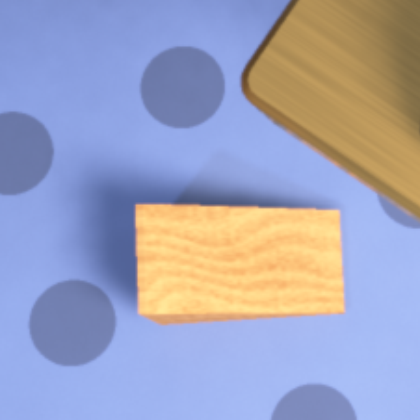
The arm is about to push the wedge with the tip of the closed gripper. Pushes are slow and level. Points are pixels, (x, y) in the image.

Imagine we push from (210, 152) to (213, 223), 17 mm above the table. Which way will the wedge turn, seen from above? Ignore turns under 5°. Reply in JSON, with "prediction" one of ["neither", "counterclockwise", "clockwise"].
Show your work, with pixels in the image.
In the image, it goes mostly down.
The center of mass is at (220, 264). Projected to the push's height, it's at (216, 261).
The push's line passes through the center of mass.
Pushing down, through the center of mass, slides it with almost no turn.
Answer: {"prediction": "neither"}
